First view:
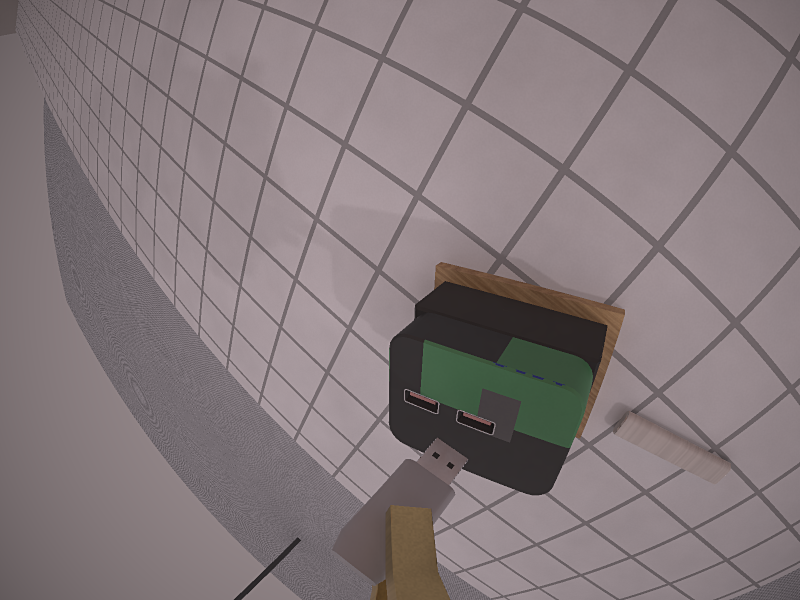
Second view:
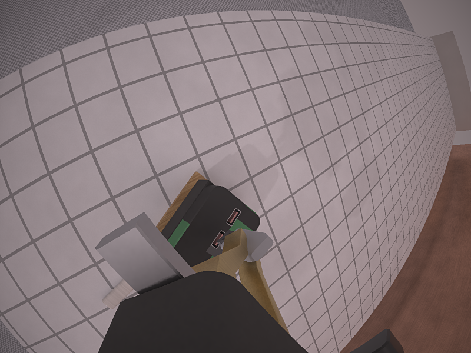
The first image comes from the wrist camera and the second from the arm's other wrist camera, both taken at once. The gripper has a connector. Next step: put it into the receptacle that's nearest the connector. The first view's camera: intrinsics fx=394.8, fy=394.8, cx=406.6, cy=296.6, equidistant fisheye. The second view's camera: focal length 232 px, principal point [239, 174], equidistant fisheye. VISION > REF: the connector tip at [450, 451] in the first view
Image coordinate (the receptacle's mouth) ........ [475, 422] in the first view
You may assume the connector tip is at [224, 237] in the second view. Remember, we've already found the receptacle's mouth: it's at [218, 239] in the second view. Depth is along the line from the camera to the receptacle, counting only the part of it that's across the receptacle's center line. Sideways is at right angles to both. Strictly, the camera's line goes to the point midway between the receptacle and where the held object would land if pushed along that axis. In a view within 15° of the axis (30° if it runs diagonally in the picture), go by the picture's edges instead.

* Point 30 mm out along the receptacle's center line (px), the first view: [431, 487]
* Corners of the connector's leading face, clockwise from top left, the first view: [437, 436], [469, 458], [464, 465], [433, 443]
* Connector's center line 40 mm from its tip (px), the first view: [369, 549]
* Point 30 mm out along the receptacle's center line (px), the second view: [239, 250]
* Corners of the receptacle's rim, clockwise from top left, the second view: [221, 230], [226, 234], [216, 248], [211, 244]
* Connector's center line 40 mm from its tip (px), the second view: [255, 246]
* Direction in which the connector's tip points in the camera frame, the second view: [-0.46, 0.12, 0.88]
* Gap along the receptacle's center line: 12.1 mm
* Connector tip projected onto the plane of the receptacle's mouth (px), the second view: [217, 234]
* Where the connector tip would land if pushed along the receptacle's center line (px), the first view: [466, 427]
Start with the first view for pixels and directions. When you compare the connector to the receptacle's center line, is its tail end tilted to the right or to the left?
Left
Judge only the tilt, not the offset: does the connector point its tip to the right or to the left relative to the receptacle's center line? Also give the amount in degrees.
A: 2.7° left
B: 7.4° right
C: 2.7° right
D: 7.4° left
C
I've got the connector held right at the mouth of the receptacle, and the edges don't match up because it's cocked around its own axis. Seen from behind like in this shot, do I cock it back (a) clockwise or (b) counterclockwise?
b
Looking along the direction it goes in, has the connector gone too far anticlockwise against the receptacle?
No
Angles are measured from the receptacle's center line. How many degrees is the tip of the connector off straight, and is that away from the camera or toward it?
6.4°, toward the camera
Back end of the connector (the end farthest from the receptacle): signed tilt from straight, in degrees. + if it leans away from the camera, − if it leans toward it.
6.4°
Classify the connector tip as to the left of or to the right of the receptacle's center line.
Left
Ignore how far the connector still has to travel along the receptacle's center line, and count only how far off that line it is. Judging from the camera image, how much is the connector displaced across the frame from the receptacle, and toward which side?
1.5 mm toward the left
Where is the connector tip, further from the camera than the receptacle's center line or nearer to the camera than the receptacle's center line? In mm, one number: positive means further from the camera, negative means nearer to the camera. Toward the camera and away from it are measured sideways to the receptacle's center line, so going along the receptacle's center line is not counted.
+4.2
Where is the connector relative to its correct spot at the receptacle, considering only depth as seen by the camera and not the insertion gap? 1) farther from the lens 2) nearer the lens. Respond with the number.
1
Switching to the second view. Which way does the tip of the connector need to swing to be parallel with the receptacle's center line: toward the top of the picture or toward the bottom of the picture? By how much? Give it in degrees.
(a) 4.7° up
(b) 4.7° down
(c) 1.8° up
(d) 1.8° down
a
